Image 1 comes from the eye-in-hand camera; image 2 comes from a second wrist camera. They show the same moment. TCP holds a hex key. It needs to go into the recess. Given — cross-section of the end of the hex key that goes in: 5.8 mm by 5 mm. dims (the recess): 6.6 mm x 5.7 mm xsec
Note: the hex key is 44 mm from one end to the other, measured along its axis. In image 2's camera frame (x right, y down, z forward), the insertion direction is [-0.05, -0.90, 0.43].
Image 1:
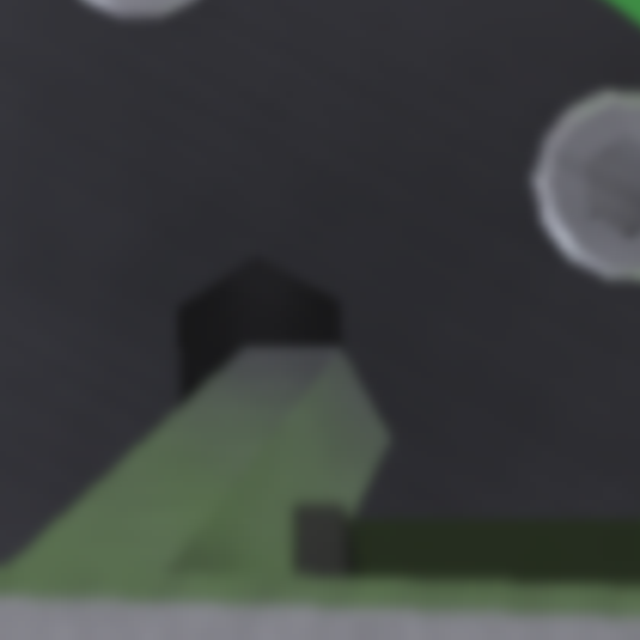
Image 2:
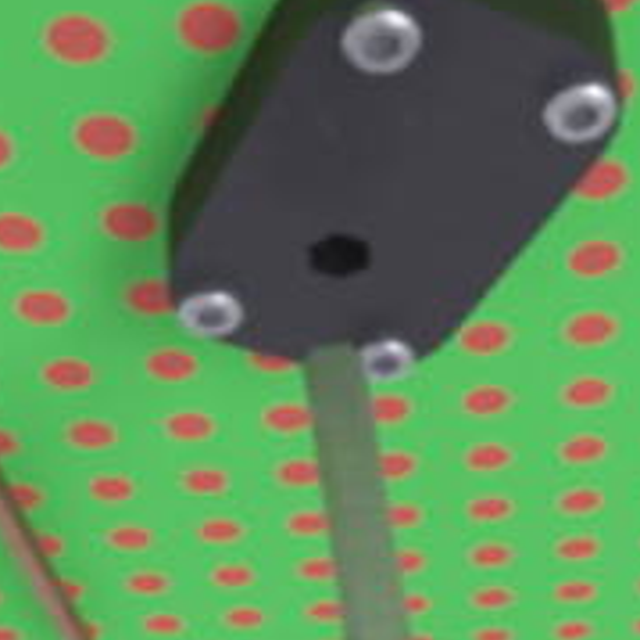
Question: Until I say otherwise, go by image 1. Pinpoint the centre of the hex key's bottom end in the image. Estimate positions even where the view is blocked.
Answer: (295, 434)
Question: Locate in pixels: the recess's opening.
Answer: (261, 355)
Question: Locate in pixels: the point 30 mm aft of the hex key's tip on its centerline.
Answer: (161, 617)
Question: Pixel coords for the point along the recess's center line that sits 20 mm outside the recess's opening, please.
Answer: (256, 464)
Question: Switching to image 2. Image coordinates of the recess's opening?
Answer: (339, 256)
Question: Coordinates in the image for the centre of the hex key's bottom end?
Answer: (332, 358)
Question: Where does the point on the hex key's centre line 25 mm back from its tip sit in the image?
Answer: (372, 603)
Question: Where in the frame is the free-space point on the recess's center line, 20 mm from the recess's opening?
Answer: (348, 434)
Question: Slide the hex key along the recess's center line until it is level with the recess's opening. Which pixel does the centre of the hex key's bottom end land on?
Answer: (327, 253)
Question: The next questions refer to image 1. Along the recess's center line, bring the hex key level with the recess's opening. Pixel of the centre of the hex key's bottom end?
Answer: (294, 371)
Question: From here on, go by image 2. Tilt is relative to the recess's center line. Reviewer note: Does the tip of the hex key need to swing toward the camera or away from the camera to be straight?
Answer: The tip needs to swing 3° away from the camera.
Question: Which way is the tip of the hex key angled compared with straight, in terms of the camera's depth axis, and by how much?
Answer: Toward the camera, 3°
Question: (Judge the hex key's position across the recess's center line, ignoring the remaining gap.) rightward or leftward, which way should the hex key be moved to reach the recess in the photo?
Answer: rightward
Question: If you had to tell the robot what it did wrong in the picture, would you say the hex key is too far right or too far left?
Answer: I'd say it's too far left.
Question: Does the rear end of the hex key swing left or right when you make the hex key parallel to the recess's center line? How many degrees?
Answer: left, 6°
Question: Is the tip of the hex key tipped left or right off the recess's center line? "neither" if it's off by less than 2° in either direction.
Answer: left
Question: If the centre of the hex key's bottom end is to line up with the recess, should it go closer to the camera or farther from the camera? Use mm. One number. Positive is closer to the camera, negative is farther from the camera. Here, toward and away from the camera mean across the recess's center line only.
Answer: -0.5
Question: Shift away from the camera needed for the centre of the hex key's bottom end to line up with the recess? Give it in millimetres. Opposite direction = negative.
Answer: 0.5
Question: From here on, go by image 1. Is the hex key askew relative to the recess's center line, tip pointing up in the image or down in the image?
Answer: down
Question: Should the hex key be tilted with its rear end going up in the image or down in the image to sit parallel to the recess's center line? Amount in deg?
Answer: down, 3°
